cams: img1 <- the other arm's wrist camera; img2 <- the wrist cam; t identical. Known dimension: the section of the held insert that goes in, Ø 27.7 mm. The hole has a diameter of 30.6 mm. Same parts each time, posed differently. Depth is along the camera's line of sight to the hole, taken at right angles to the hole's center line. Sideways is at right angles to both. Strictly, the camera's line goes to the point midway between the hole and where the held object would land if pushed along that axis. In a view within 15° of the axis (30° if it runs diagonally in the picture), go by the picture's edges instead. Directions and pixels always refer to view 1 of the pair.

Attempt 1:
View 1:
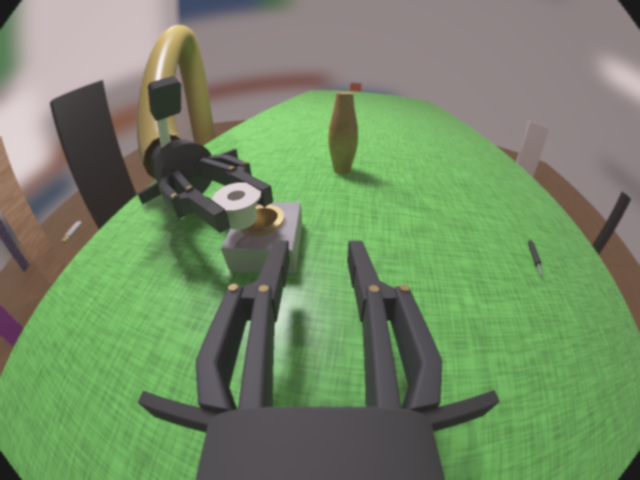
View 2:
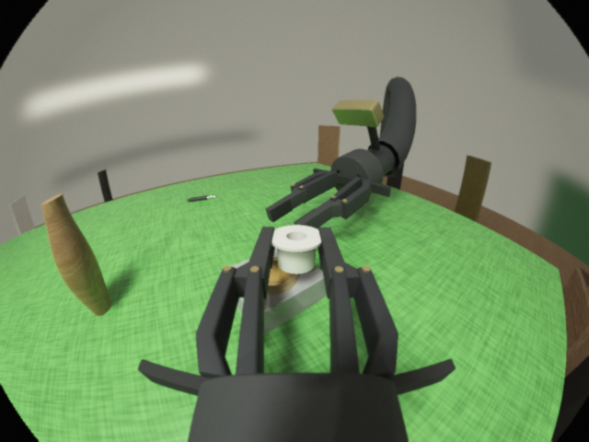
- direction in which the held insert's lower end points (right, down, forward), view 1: [-0.05, 0.72, 0.69]
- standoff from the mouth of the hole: 10 mm

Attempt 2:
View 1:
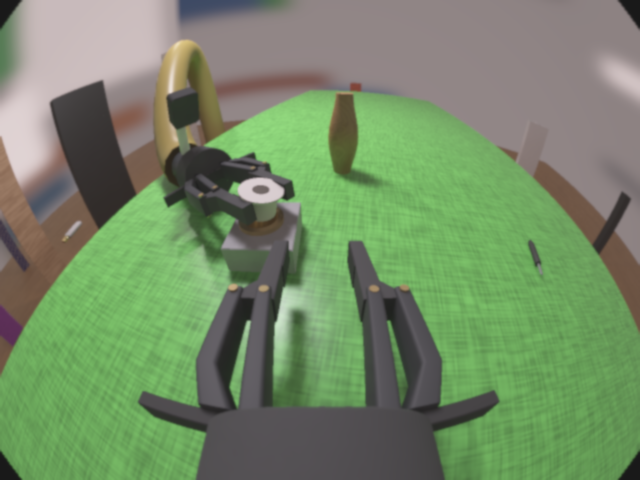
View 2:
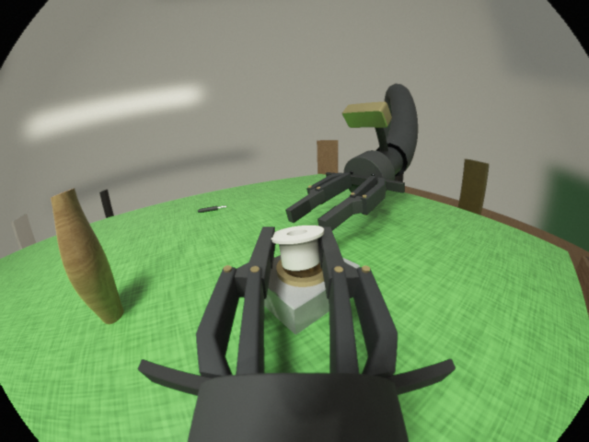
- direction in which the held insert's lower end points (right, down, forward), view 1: [-0.18, 0.71, 0.67]
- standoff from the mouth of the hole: 5 mm
